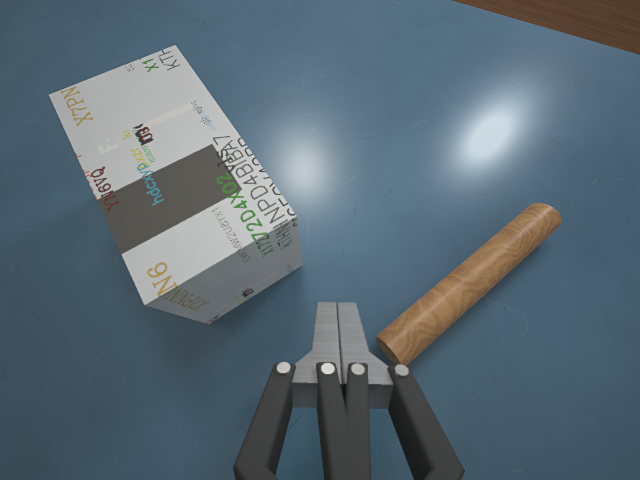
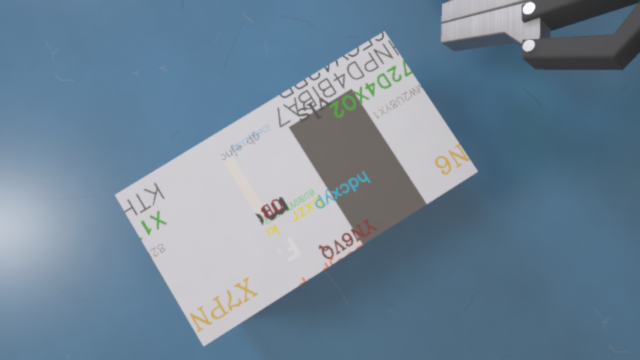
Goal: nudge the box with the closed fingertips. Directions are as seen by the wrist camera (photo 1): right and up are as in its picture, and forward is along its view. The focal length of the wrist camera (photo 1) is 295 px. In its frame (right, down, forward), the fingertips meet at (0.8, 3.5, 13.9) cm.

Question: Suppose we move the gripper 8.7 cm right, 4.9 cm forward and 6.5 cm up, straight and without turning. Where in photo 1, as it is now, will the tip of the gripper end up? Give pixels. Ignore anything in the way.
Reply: (467, 192)

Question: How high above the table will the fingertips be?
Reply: 1.3 cm

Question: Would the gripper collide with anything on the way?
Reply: No.

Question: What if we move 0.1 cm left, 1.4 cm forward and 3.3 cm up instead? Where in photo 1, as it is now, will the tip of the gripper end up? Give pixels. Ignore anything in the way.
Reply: (333, 242)
